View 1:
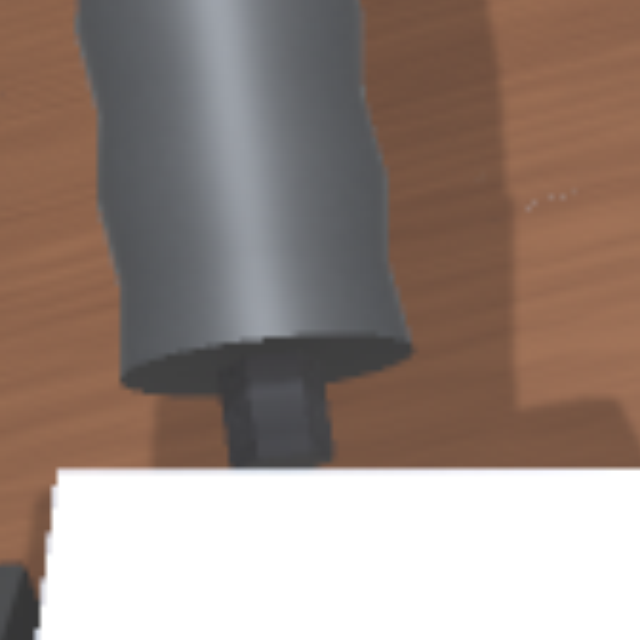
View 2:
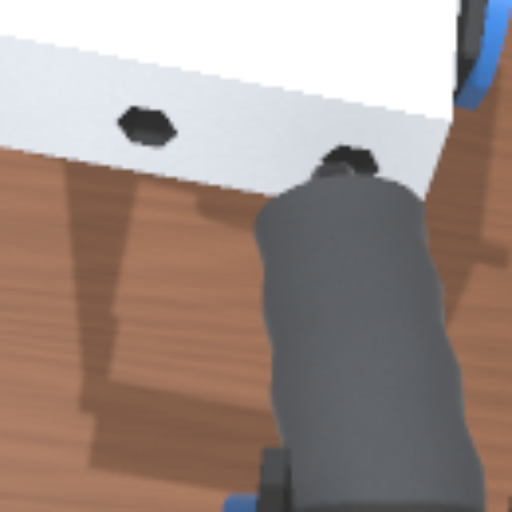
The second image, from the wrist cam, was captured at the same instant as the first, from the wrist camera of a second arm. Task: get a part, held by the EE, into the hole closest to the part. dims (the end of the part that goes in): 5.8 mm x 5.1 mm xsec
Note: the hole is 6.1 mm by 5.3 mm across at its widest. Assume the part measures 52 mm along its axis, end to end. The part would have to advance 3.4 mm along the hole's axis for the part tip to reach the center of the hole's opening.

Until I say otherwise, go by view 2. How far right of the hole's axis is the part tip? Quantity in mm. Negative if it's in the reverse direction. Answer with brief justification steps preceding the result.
Tip at [333, 182], hole at [350, 165]
Gap along the axis ≈ 3.4 mm
Pushed straight in, it lands at [336, 156]
Its miss has a component of 15.0 px left
Scale that way ≈ 10.09 px/mm
Offset = 15.0 / 10.09 = 1.5 mm
Answer: -1.5
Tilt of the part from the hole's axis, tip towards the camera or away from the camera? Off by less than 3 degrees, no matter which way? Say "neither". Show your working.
If it were straight, the part would be seen about 50° from end-on
It's seen about 41° from end-on
Its back end leans 50 - 41 = 9° towards the camera, so its tip points away from the camera
Answer: Away
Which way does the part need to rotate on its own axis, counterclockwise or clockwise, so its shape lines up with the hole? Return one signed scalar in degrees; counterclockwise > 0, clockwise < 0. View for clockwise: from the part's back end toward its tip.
-13
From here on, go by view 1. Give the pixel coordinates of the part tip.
[283, 465]
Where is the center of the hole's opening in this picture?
[254, 527]
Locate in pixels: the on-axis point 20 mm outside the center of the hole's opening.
[278, 211]
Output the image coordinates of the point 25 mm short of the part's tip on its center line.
[225, 49]
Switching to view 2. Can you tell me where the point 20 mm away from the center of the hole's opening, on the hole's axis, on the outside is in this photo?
[332, 332]
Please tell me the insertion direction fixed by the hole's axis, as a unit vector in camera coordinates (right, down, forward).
[0.06, -0.87, 0.48]
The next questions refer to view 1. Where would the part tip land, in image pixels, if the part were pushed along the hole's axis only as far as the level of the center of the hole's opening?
[279, 522]
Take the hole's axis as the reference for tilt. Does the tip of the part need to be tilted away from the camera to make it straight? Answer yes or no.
no
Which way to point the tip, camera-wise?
Toward the camera.
